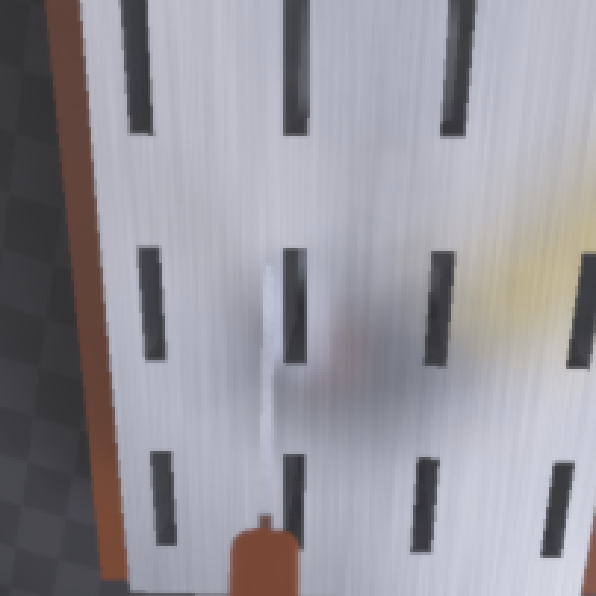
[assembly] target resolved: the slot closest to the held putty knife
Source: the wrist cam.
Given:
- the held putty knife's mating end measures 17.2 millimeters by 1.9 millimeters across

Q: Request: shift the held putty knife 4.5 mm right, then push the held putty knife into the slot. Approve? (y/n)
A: No. Swing the held putty knife's back end 3.9° left and 16.0° up in the image, pivoting on its leading end. Then make that move, and push it straight in.
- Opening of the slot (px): (294, 307)
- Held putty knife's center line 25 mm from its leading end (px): (267, 383)
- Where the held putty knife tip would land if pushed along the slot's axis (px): (270, 306)
